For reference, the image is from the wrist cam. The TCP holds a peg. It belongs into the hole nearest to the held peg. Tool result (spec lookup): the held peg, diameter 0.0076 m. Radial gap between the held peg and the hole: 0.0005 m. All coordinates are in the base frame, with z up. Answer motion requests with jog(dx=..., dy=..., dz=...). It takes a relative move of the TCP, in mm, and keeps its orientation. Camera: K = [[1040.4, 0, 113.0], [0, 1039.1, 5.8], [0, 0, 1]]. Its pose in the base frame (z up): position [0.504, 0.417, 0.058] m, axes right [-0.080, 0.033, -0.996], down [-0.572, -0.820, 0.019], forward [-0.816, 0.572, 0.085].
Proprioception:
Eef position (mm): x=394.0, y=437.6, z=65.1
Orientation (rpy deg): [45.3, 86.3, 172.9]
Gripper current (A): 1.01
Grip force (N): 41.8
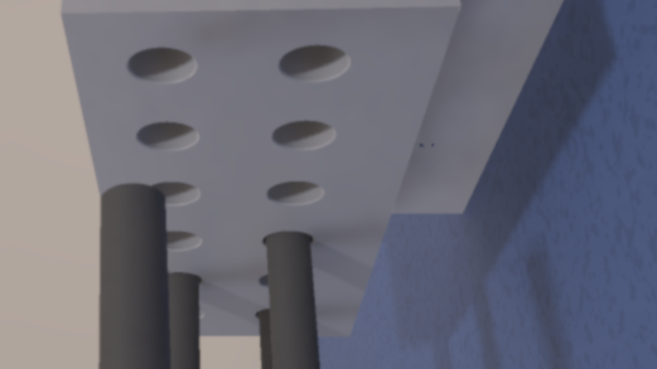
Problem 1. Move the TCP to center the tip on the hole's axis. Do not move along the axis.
jog(dx=-3.2, dy=0.0, dz=-3.1)
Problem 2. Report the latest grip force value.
41.8 N
